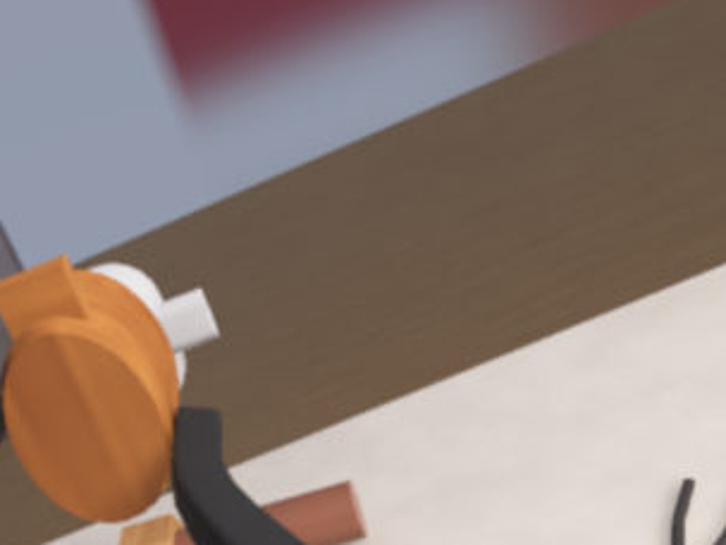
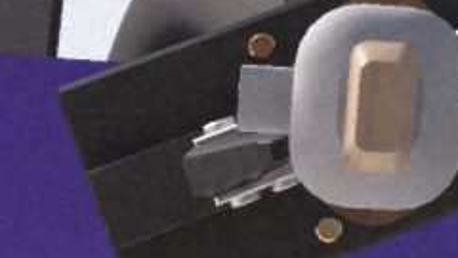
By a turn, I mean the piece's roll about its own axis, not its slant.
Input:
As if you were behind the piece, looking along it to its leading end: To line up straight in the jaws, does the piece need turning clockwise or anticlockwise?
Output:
clockwise
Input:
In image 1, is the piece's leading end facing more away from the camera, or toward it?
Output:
away
